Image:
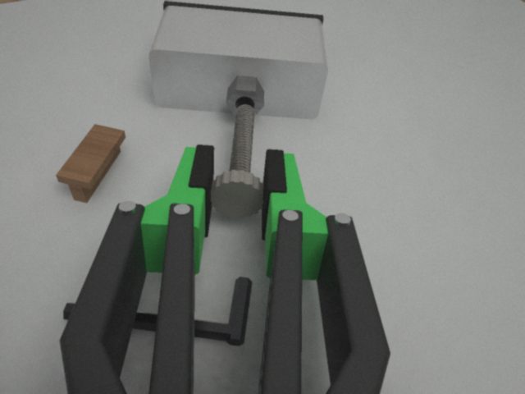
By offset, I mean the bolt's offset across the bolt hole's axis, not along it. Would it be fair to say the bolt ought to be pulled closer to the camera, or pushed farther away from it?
pushed
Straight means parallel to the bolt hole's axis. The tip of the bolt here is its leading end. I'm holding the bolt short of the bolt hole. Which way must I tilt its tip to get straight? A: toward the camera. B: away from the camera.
A
